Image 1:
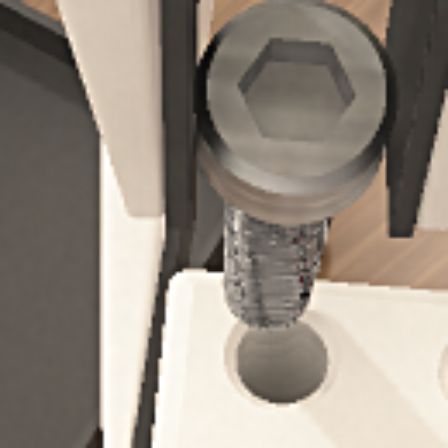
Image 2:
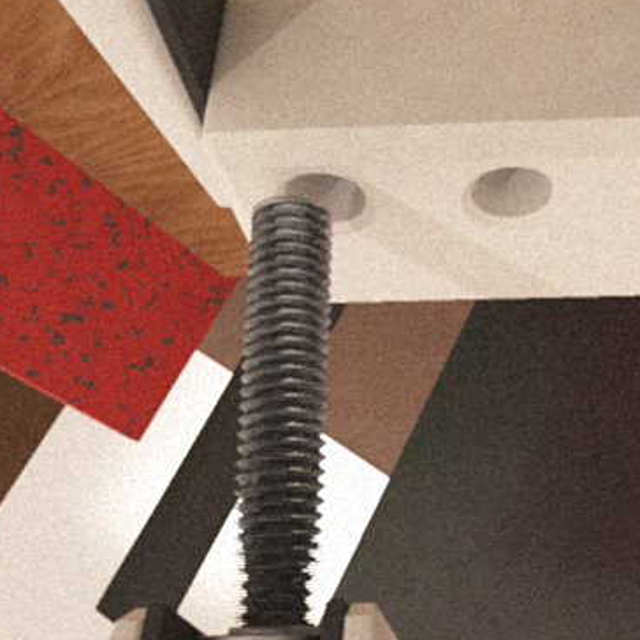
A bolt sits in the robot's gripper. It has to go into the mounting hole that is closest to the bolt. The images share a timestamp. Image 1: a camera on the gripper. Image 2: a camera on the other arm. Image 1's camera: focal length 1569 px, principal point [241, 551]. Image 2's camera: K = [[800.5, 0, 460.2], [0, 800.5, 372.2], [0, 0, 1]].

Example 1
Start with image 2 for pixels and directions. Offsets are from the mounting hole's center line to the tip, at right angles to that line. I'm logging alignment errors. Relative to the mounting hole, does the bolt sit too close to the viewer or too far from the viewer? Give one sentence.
It sits too close to the viewer.
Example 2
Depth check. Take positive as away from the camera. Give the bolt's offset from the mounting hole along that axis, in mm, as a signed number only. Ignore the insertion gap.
-3.8
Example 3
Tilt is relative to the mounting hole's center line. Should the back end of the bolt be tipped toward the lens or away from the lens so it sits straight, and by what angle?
Toward the lens, 9°
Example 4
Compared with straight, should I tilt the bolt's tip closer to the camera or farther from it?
Farther from the camera.
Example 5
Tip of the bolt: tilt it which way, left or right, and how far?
3° to the right
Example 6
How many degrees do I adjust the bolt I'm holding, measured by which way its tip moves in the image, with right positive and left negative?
3°
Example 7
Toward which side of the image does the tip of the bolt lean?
Left
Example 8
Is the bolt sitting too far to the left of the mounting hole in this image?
Yes
